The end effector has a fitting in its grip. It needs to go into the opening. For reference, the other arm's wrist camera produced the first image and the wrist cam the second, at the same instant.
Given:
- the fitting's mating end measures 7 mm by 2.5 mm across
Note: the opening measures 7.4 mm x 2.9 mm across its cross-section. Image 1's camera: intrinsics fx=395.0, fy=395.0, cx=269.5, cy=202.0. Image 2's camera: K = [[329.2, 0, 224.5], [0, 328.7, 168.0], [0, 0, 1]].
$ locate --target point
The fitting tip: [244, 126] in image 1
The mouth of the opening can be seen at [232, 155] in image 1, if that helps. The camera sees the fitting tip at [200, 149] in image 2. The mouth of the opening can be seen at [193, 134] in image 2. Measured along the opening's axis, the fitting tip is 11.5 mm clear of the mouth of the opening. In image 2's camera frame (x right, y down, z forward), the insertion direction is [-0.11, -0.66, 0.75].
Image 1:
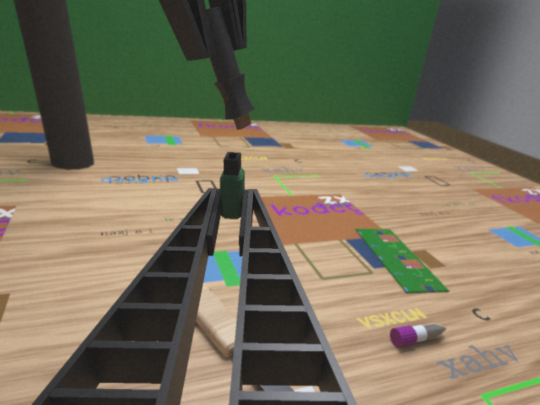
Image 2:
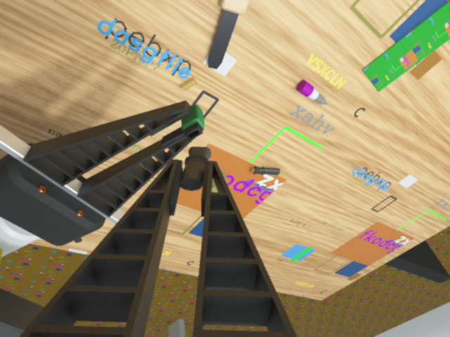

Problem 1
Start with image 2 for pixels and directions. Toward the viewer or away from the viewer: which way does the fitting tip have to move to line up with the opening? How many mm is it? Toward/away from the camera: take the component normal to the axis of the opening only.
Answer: toward, 3.2 mm
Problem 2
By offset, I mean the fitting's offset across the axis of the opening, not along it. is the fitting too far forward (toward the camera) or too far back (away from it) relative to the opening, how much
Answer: too far back, 3.2 mm
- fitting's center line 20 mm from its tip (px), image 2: [196, 164]
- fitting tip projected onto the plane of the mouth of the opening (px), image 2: [199, 138]
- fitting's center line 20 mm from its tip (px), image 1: [228, 74]
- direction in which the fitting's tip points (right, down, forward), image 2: [0.05, -0.44, 0.90]
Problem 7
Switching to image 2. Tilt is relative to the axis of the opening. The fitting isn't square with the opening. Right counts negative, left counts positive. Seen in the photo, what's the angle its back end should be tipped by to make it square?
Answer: -9°
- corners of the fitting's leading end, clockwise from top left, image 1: [236, 130], [247, 123], [252, 123], [241, 129]
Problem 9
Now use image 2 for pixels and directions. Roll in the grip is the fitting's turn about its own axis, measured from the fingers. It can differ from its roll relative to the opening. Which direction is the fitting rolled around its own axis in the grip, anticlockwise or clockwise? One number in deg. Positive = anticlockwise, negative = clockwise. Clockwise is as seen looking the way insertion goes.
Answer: 1
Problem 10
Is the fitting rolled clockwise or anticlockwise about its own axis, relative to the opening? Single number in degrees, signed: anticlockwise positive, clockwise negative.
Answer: -32
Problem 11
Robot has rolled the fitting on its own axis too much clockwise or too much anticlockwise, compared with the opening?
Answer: clockwise
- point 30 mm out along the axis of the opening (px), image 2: [195, 166]
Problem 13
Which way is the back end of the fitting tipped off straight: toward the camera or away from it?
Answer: The back end is tipped toward the camera.
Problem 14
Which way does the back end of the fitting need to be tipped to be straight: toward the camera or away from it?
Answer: The back end needs to be tipped away from the camera.
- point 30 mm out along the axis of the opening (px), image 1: [232, 77]
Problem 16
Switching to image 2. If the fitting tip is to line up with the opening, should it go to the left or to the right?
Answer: left
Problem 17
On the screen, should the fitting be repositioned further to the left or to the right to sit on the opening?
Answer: It should be repositioned further to the left.
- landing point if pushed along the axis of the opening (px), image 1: [244, 155]
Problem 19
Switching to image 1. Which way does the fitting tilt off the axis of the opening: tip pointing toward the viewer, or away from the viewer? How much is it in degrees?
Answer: toward, 2 deg
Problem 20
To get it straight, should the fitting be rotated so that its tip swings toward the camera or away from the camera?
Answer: Away from the camera
